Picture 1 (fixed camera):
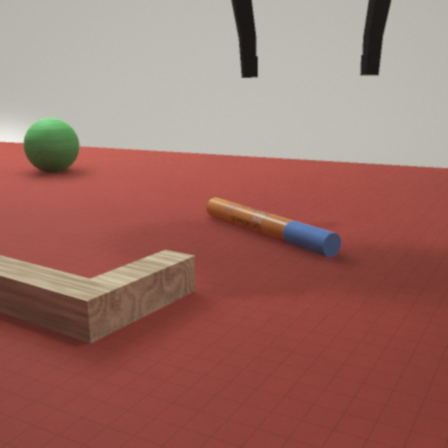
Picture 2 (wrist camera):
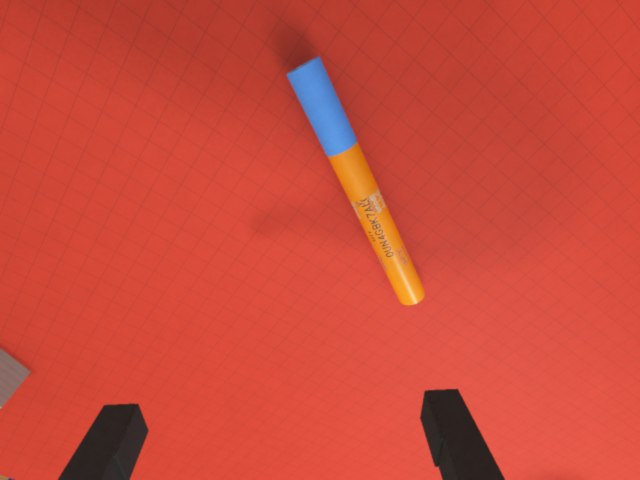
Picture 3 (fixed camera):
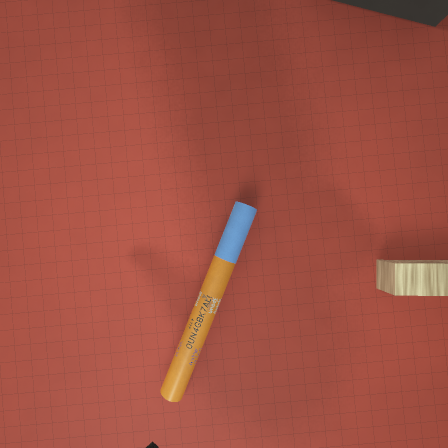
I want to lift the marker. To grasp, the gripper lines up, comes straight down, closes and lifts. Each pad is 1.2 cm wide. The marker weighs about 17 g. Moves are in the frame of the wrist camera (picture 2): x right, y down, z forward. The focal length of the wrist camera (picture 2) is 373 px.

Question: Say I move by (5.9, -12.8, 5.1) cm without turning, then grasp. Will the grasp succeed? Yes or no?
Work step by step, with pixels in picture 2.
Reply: Open fingertips: (336, 62) and (524, 57)
Their height above the table: 0.9 cm
Way in: a finger hits the marker at (314, 79).
Answer: No

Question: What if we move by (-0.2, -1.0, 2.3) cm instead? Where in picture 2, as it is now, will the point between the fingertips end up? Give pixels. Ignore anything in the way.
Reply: (283, 354)

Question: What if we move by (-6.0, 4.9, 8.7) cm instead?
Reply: (185, 428)

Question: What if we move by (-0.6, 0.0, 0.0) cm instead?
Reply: (262, 410)

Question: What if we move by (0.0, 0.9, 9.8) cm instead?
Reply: (301, 346)
